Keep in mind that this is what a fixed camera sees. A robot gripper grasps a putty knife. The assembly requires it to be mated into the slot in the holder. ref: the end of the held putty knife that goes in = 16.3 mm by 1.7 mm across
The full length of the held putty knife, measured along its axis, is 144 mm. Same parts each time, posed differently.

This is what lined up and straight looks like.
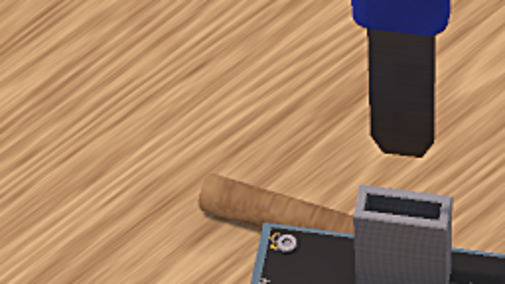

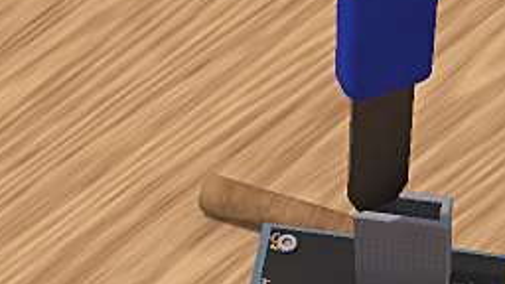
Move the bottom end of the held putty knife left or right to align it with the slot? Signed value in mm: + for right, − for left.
6.9
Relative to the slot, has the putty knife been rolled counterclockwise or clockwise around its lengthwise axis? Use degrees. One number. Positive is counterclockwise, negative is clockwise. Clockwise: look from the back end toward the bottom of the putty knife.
31
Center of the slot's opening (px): (403, 206)
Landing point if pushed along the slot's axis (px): (377, 221)

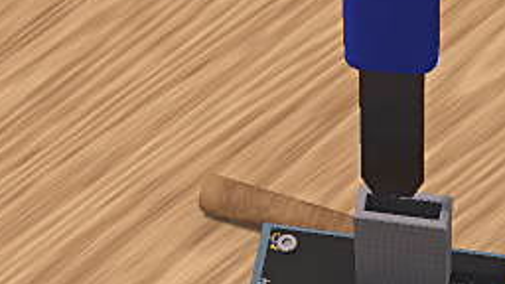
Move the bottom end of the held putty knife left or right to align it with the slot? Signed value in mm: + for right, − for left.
2.6
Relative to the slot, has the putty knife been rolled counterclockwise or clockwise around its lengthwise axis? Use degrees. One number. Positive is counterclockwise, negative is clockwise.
3
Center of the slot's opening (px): (403, 206)
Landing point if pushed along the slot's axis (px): (393, 204)

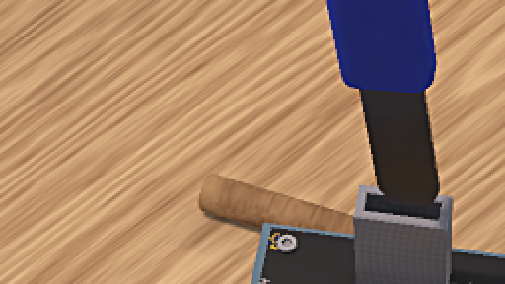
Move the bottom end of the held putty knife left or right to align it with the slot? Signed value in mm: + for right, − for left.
-2.3
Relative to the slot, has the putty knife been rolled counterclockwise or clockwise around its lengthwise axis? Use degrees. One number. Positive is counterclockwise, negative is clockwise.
0
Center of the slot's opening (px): (403, 206)
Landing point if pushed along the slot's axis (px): (411, 210)

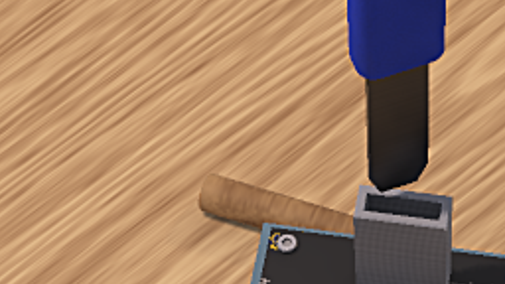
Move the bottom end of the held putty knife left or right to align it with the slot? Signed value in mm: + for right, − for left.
1.2
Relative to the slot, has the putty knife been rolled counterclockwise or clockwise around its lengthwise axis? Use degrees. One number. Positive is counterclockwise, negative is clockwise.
30
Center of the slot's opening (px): (403, 206)
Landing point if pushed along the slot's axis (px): (398, 192)

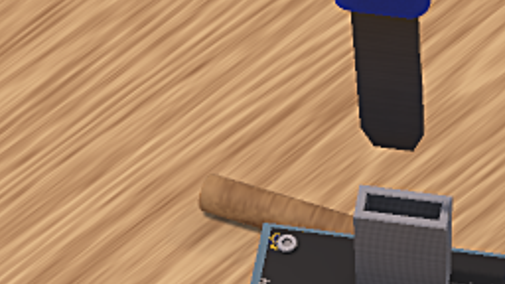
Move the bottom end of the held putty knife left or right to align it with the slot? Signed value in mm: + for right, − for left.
2.2
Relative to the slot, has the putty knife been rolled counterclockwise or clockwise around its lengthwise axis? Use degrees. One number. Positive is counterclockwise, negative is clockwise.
-2
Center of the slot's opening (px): (403, 206)
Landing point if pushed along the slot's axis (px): (394, 204)

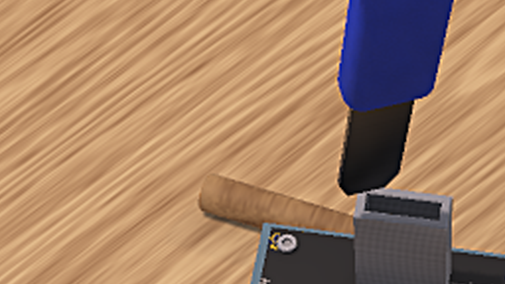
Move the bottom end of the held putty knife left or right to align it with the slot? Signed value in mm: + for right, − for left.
9.7
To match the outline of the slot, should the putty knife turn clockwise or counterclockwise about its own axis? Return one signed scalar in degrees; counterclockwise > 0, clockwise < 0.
-26
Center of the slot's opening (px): (403, 206)
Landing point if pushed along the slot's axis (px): (366, 208)

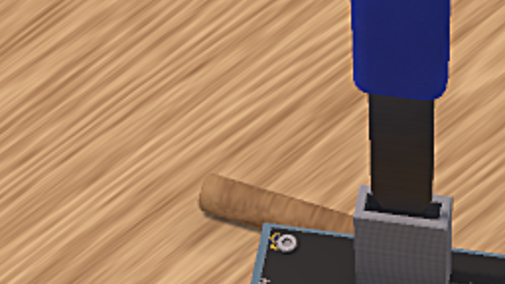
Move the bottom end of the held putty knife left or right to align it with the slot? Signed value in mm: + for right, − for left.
0.2
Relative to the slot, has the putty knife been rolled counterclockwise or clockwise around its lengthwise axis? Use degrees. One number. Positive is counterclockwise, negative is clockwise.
0
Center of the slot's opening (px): (403, 206)
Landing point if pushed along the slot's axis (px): (402, 210)
